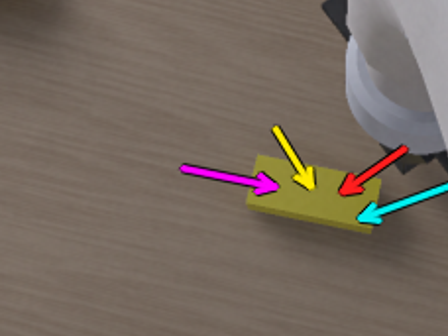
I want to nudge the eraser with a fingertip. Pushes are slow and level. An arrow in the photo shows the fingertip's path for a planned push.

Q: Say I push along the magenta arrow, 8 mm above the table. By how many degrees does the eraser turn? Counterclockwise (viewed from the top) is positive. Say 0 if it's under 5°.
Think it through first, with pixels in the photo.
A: The push goes from [183, 168] to [274, 186].
In the photo, it goes mostly right.
The center of mass is at [314, 194].
The push's line passes through the center of mass.
Pushing right, through the center of mass, slides it with almost no turn.
Answer: 0
